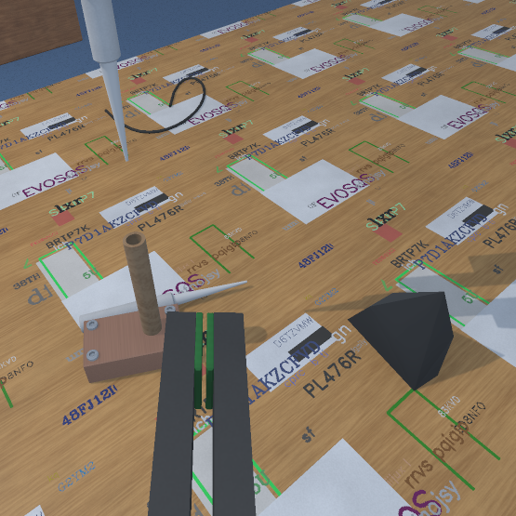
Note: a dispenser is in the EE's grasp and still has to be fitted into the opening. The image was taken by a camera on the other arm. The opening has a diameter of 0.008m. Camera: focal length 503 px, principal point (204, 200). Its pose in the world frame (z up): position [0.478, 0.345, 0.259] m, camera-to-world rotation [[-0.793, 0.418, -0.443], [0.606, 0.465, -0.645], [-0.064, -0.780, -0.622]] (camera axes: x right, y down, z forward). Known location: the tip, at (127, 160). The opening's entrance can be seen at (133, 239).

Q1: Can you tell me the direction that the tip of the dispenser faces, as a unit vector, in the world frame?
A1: [0.00, 0.00, -1.00]
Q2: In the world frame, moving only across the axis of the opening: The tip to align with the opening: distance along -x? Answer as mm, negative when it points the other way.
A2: -8.5
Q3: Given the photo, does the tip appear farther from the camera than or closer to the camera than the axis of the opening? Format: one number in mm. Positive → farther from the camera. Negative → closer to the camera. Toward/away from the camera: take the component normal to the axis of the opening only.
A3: 11.6
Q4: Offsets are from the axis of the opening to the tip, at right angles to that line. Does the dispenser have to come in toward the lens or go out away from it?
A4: in
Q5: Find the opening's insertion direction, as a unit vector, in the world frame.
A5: [0.00, 0.00, -1.00]
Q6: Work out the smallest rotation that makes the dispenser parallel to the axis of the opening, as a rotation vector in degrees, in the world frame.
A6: [0, 0, 0]
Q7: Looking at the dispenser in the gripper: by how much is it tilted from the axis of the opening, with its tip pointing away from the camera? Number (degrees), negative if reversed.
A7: 0
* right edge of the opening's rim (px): (141, 237)
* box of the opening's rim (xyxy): [126, 234, 141, 244]
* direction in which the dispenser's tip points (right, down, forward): [0.06, 0.78, 0.62]
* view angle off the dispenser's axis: 57°
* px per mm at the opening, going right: 2.0
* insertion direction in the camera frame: [0.06, 0.78, 0.62]
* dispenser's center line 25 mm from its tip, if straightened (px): (118, 113)
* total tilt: 0°
